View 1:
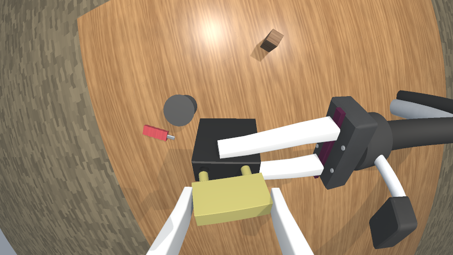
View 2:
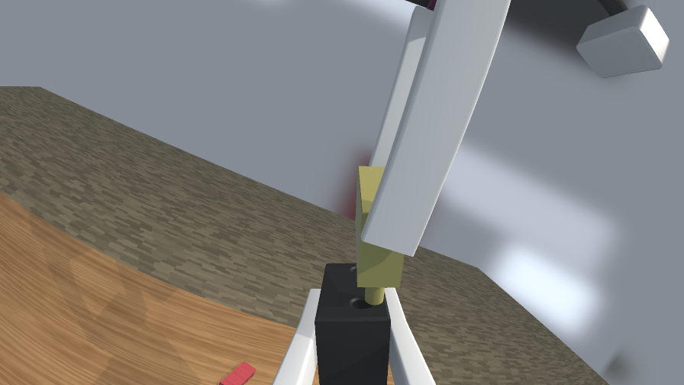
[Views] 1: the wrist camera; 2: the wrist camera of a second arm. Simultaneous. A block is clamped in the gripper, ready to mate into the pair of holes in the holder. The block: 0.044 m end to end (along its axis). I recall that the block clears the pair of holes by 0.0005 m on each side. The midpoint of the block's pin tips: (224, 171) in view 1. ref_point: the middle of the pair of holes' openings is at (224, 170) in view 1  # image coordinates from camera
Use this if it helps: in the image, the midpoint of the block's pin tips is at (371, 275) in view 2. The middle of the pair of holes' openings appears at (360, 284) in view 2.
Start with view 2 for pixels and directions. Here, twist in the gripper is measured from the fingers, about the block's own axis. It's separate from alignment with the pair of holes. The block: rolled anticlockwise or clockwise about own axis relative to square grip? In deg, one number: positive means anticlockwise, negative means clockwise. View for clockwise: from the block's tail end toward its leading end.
0
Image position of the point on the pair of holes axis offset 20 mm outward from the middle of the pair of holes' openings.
(360, 243)
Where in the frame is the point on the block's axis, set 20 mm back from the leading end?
(374, 237)
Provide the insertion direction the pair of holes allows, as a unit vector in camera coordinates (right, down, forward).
[0.02, 0.99, 0.15]
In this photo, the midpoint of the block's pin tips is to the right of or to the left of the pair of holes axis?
Right
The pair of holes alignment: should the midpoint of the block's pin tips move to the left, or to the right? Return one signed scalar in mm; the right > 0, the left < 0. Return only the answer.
-4.9
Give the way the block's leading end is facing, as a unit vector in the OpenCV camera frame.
[-0.02, 0.94, 0.35]
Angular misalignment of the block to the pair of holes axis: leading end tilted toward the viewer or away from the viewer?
Away
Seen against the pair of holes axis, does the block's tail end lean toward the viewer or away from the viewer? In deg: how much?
11 degrees toward
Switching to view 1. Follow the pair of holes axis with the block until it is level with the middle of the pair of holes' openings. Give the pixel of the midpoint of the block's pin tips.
(224, 167)
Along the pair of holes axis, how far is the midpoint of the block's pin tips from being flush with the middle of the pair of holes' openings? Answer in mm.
4.4 mm
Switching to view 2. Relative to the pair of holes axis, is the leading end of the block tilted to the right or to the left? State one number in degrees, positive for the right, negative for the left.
-3
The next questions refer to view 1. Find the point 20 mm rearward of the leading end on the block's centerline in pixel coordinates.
(228, 189)
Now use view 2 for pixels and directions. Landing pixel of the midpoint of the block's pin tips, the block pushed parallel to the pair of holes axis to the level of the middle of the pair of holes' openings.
(371, 283)
